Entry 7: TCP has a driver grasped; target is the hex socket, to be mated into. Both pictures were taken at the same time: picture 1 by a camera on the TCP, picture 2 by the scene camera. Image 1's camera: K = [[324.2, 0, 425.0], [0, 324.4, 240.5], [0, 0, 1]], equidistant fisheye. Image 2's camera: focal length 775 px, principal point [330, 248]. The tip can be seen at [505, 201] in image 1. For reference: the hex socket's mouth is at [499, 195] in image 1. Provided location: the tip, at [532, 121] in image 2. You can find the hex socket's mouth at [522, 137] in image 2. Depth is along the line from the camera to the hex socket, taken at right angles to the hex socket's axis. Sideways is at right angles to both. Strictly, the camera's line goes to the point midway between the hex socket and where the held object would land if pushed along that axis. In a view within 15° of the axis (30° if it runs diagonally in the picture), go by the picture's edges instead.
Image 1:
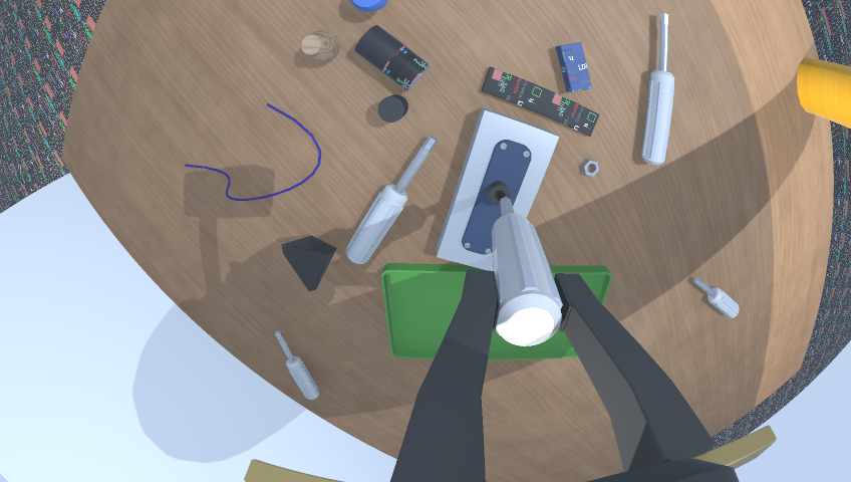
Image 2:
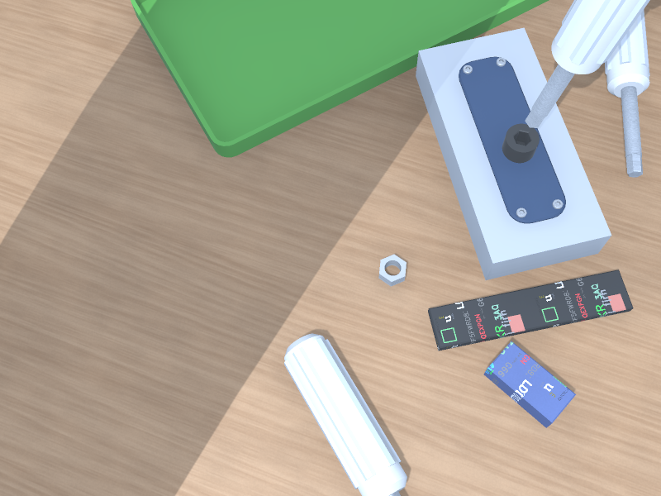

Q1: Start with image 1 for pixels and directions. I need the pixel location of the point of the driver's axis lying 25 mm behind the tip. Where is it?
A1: [508, 214]

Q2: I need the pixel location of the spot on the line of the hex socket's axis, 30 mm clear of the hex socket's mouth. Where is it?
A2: [506, 212]

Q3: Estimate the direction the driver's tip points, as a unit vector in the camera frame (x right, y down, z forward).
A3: [0.16, -0.40, 0.90]

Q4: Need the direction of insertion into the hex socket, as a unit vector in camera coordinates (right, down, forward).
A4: [0.07, -0.48, 0.87]

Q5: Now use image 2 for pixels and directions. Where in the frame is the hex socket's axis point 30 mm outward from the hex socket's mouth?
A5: [535, 103]

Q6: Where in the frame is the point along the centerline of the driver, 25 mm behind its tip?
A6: [551, 92]

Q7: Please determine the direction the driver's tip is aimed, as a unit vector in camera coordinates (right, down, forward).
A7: [-0.09, 0.36, 0.93]

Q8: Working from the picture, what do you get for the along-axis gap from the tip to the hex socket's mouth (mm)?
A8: 19

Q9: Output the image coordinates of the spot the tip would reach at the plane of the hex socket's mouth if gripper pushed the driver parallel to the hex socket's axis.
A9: [524, 143]

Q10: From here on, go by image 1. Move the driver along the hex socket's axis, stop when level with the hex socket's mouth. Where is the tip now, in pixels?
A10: [501, 192]

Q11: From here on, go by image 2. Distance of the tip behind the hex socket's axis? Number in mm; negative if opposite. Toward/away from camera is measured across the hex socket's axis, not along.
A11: -2

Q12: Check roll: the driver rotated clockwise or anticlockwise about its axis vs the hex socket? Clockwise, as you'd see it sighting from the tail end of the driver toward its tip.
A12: Anticlockwise

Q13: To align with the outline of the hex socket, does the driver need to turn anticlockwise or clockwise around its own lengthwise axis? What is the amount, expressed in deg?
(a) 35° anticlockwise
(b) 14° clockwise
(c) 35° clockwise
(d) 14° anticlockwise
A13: b

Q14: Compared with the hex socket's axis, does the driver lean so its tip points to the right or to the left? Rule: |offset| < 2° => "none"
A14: Left

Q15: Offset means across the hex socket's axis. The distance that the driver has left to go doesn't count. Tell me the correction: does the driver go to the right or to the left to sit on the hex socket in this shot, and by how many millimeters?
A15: To the left, 2 millimeters

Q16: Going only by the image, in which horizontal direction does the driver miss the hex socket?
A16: Rightward

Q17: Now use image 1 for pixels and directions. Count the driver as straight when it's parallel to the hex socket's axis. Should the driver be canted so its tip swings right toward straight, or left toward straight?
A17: Left
